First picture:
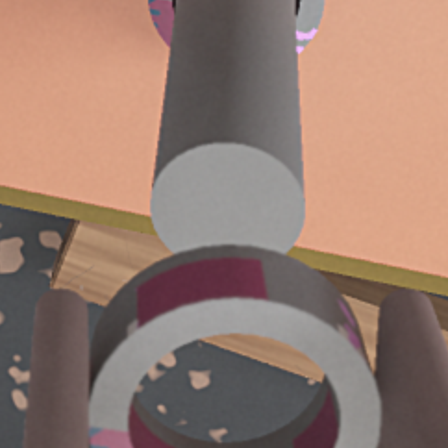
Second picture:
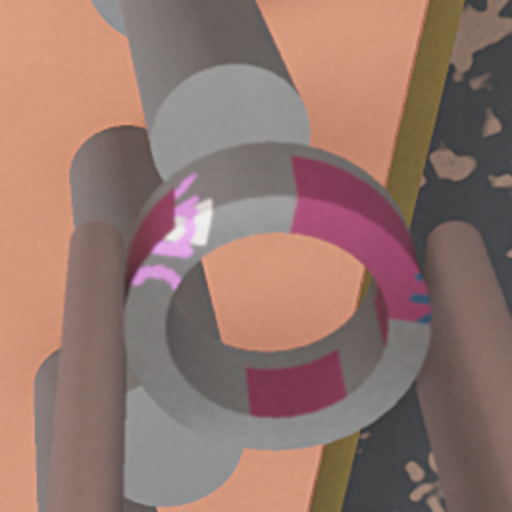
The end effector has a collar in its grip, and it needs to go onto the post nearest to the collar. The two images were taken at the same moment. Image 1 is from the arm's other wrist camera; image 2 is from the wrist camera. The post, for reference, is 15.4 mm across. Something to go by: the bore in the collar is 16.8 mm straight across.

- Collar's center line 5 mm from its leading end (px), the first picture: [231, 399]
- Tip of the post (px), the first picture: [227, 209]
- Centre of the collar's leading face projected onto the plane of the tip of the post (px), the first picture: [231, 210]
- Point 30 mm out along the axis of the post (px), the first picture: [218, 427]
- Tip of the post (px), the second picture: [231, 138]
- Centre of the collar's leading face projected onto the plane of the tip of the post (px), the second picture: [226, 138]

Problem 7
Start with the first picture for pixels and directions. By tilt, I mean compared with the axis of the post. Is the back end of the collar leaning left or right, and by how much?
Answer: Right, 6°
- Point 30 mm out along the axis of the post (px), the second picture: [293, 323]
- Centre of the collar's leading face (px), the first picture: [226, 361]
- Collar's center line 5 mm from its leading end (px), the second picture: [273, 304]
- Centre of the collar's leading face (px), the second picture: [268, 265]

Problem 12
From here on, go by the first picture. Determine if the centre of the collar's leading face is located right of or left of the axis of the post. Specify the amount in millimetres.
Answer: Right, 0.4 mm

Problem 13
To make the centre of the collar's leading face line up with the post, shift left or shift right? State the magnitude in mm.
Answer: Left, 0.4 mm

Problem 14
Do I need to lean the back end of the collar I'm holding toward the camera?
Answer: No.
